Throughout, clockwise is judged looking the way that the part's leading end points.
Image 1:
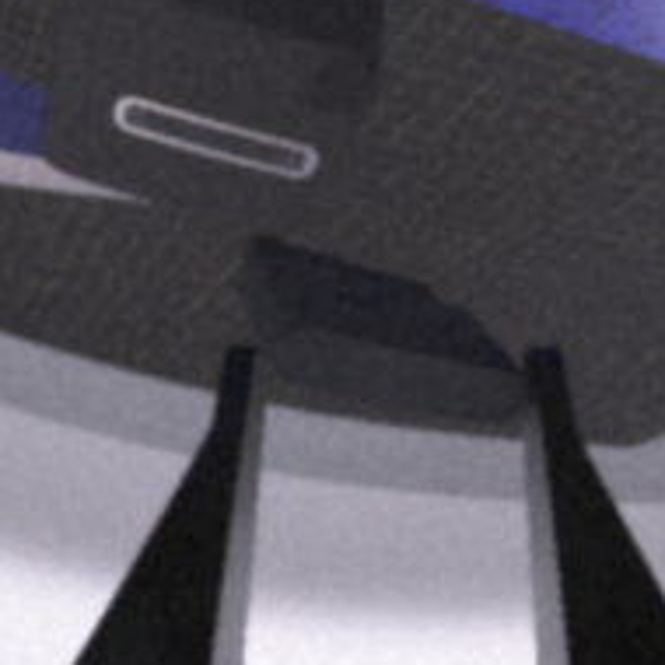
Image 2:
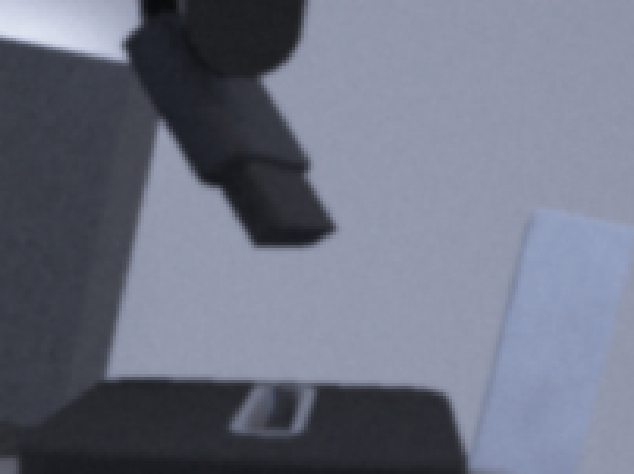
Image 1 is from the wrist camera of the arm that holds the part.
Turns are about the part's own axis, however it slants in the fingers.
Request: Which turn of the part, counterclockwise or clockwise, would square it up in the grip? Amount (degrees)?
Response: 25° counterclockwise
